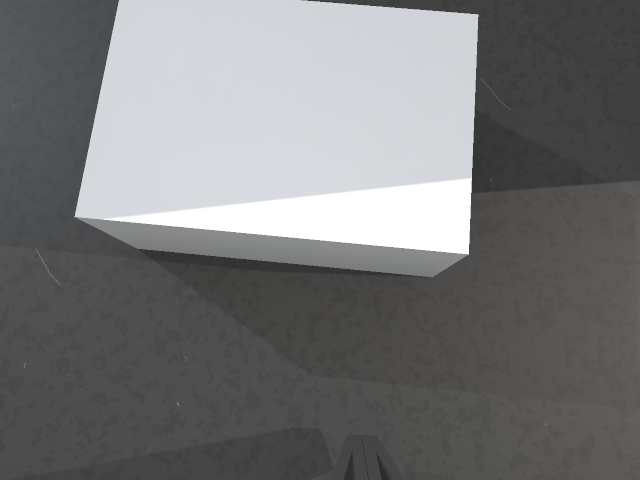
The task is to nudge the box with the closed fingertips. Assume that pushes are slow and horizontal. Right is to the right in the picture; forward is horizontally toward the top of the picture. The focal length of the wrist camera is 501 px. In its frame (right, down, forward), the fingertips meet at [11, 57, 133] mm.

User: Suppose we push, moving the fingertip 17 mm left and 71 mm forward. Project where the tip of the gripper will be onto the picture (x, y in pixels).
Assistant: [298, 196]

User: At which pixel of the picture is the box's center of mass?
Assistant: [290, 143]

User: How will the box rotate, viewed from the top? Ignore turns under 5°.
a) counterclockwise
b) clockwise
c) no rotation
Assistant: c

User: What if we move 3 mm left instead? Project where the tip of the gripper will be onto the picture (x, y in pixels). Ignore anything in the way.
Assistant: [350, 455]

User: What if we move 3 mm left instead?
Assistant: [348, 455]
